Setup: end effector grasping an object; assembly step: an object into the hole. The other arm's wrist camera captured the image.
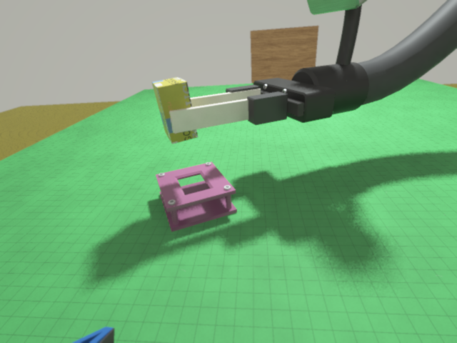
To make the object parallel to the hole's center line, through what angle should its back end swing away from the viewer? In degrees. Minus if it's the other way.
1
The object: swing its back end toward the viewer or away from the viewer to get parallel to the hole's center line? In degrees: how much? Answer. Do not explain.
away, 1 degree
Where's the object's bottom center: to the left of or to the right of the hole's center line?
left
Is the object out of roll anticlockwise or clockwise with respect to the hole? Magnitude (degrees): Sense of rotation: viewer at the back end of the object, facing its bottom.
0 degrees
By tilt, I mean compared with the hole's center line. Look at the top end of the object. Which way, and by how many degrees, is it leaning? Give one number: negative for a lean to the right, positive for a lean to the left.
+4°
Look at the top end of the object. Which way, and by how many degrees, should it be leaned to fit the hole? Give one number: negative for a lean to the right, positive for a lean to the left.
-4°
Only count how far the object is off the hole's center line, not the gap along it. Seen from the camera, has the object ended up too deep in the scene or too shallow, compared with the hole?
Too deep
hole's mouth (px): (192, 181)
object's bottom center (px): (180, 135)
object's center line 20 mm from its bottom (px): (175, 112)
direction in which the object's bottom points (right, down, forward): [0.13, 0.87, 0.48]
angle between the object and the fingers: 94 degrees
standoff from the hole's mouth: 45.1 mm
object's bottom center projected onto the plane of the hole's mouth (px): (188, 179)
